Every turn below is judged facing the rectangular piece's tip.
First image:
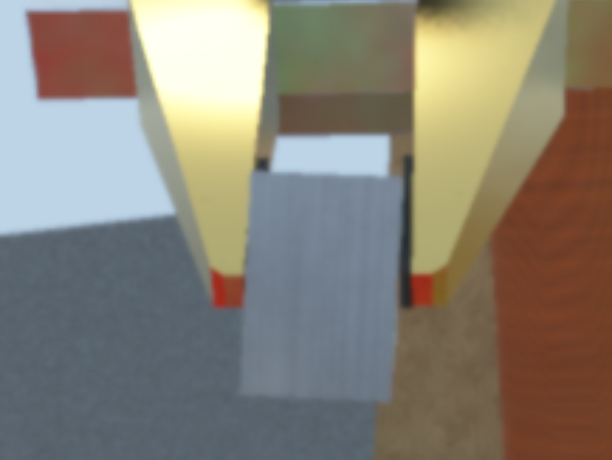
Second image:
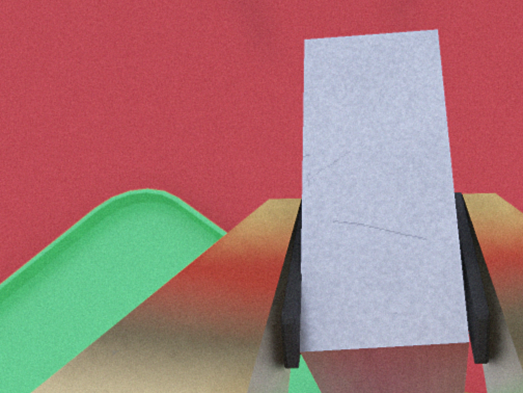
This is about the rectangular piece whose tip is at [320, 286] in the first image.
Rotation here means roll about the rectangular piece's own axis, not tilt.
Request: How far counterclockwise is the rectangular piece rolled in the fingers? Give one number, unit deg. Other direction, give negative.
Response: -3
